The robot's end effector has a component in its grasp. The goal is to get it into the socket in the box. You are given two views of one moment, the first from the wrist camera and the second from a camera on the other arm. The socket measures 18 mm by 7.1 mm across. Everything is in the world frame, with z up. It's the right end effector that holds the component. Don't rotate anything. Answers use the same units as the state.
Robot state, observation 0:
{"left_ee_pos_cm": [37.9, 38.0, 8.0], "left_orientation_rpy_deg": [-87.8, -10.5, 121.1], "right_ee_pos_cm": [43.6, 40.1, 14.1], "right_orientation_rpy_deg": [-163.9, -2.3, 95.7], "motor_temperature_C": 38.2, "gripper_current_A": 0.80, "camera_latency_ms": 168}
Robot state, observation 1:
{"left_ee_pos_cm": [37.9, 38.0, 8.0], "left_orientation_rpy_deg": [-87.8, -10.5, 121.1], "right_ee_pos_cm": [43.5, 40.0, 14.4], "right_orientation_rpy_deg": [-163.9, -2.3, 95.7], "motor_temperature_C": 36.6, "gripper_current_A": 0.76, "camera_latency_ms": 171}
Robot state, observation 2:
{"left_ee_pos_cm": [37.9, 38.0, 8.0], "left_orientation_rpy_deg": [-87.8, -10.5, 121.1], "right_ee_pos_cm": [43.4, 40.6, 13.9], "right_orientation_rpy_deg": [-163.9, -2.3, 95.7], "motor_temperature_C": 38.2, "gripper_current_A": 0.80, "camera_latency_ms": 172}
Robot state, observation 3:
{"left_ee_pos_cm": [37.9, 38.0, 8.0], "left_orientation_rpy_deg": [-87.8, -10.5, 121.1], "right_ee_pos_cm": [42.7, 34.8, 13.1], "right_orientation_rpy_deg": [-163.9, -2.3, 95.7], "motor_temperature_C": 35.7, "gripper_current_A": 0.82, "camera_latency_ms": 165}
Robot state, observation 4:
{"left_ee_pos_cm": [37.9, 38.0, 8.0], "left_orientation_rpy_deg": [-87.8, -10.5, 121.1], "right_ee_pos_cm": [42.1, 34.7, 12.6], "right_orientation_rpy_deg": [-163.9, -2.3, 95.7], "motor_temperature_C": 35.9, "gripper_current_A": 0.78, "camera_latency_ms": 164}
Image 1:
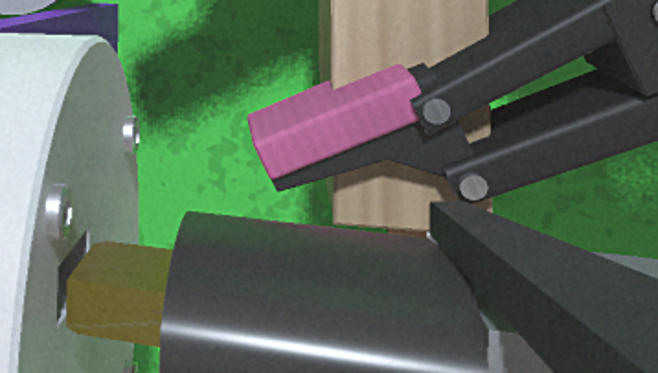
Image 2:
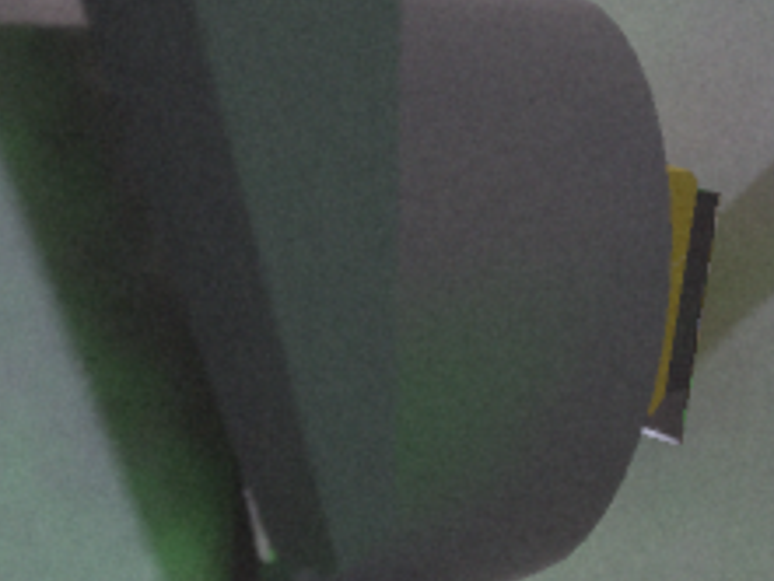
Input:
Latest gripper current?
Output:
0.78 A
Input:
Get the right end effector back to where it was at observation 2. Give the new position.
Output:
[43.4, 40.6, 13.9]
